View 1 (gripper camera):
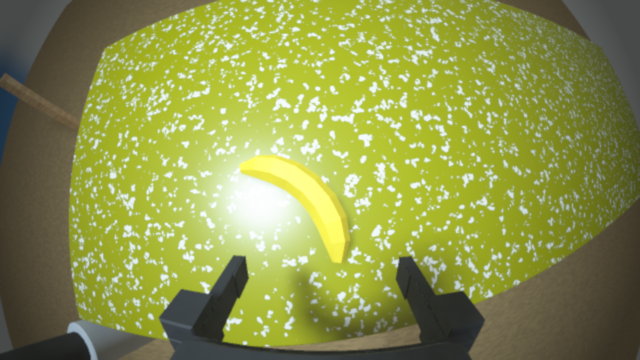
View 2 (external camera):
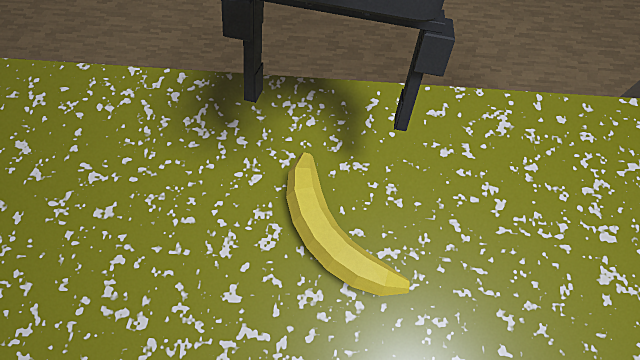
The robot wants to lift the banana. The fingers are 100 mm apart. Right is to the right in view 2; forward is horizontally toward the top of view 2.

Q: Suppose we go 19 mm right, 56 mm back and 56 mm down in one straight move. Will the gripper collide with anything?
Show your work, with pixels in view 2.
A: Path of the gripper's tip: (326, 109) to (348, 206)
Height above the table: 101 mm to 45 mm
Nothing is in the way.
Answer: No.
